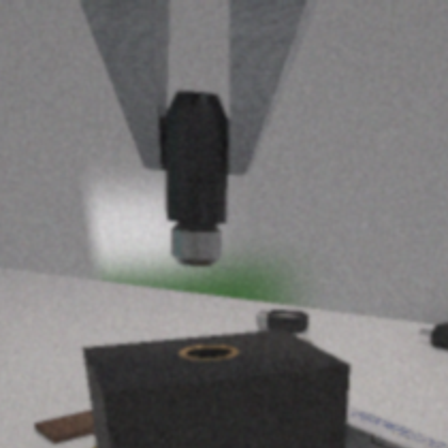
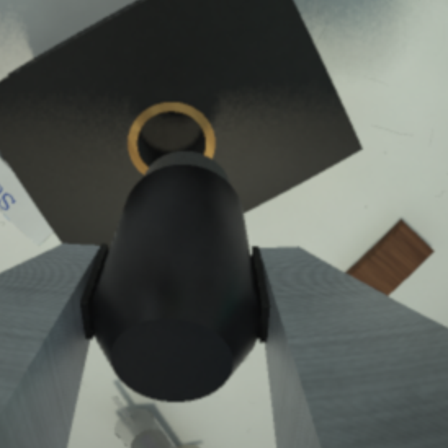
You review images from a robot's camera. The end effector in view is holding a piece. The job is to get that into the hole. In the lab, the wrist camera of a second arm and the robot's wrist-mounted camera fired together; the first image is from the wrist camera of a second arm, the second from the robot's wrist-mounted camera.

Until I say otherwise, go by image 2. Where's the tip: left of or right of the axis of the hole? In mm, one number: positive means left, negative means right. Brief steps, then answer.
Tip at [186, 188], hole at [171, 144]
Gap along the axis ≈ 32.4 mm
Pushed straight in, it lands at [182, 138]
Its miss has a component of 10.8 px right
Scale that way ≈ 3.78 px/mm
Offset = 10.8 / 3.78 = 2.9 mm
Answer: -2.9
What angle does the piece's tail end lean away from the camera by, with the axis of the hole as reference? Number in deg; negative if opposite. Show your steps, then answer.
If it were straight, the piece would be seen about 24° from end-on
It's seen about 24° from end-on
Its tail end leans 24 - 24 = 0°
Answer: 0
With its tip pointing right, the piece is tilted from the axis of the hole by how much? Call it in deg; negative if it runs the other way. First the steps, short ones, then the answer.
Tip at [186, 188]
50 mm back along its center line: [172, 357]
If it were straight, that would be at [202, 358]
The difference has a component of 30.0 px left
At about 8.75 px/mm, that's 30.0 / 8.75 = 3.4 mm
Its tail end leans asin(3.4 / 50) = 4° that way, so its tip points right
Answer: 4
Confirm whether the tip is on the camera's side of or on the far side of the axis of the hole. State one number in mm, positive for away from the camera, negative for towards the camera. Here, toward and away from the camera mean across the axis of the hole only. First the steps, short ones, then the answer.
Image 2: tip at [186, 188], hole at [171, 144]
Image 1: tip at [196, 264], hole at [209, 352]
Let g be the gap along the axis, d the offset away from image 2's camera, and s the offset to the right in image 2
s ≈ 2.9 mm
In image 2 it looks 9.1 mm out along the axis: 0.33 g + 0.94 d - 0.03 s = 9.1
In image 1 it looks 31.2 mm out along the axis: 0.97 g + 0.24 d + 0.04 s = 31.2
Solving: g = 32.4 mm, d = -1.6 mm
Answer: -1.6
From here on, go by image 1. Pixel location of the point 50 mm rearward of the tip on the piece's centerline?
[197, 98]
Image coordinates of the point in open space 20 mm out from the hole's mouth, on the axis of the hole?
[206, 299]
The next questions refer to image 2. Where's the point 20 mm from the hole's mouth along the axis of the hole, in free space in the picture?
[172, 172]
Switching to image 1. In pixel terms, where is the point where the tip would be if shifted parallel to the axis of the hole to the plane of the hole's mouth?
[201, 353]
